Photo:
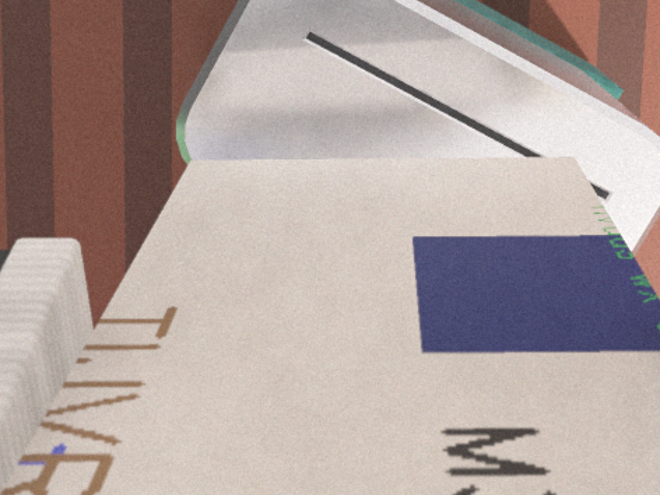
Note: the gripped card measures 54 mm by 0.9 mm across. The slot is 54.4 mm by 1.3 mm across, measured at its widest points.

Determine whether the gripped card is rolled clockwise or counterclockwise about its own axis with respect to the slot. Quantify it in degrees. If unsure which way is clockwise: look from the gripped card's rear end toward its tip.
Counterclockwise, 30°
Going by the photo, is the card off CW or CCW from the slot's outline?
It's off 30° CCW.
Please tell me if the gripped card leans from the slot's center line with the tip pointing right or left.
Right
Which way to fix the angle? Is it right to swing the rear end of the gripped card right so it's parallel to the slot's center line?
Yes
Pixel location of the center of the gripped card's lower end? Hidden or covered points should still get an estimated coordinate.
(382, 161)
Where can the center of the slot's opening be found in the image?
(460, 117)
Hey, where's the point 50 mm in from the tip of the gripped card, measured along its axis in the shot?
(384, 332)
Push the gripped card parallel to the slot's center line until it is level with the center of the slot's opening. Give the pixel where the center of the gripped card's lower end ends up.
(377, 131)
